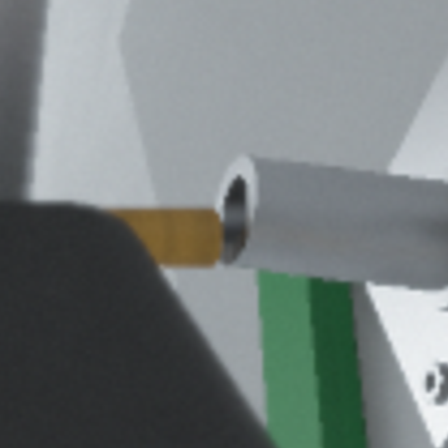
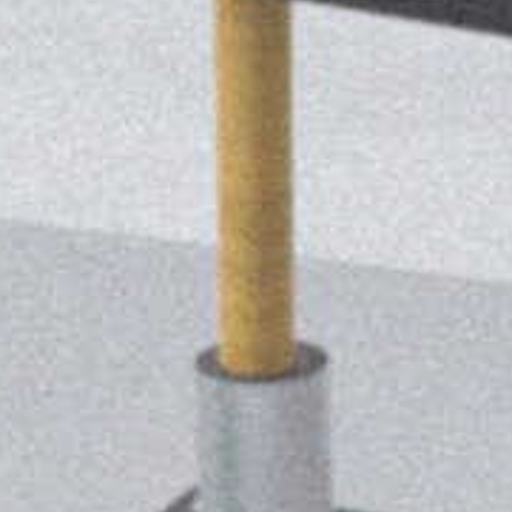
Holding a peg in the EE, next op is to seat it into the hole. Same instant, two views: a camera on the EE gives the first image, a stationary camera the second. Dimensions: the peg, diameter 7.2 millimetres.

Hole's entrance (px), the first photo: (233, 210)
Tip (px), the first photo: (211, 237)
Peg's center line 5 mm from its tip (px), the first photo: (168, 237)
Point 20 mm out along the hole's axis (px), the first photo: (61, 189)
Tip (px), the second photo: (257, 356)
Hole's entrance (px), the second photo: (261, 360)
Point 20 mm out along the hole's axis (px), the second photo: (255, 160)
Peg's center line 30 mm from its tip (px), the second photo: (253, 60)
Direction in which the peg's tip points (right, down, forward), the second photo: [-0.01, 0.87, 0.50]
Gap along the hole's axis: 1.7 mm
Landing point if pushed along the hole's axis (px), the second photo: (257, 373)
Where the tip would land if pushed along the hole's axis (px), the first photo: (226, 239)

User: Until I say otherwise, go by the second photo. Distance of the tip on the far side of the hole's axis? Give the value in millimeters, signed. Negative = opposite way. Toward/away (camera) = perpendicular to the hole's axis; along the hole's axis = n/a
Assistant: -3.5

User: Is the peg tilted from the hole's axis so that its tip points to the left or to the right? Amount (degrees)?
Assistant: Left, 1 degree

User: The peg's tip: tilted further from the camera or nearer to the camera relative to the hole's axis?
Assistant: Further

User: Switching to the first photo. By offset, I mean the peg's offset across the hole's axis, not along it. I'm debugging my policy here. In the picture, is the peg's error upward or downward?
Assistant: Downward

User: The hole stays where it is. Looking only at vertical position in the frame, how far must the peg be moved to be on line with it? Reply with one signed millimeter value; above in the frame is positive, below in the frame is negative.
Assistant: +3.4 mm
